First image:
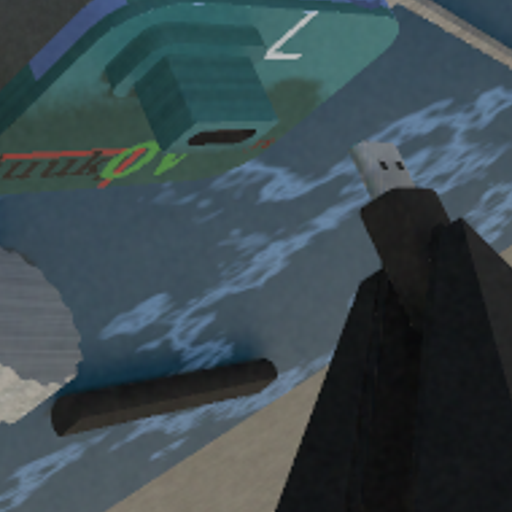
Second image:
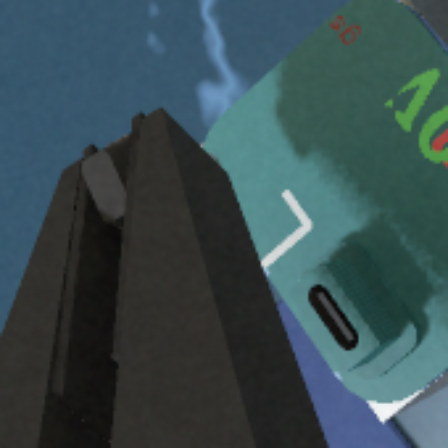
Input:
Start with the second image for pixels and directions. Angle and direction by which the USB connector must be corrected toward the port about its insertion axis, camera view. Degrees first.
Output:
9° counterclockwise

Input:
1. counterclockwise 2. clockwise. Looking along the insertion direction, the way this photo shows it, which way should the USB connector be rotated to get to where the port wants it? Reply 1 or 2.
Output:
1

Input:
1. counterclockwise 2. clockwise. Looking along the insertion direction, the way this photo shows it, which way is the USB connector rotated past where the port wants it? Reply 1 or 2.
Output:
2

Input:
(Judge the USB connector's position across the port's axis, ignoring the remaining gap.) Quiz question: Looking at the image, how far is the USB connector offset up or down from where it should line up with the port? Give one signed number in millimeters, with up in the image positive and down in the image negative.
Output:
+18 mm

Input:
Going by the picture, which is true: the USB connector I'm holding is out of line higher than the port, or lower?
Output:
higher

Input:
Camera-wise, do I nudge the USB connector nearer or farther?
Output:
nearer

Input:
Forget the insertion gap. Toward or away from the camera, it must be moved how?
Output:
Toward the camera

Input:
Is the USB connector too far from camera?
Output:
Yes
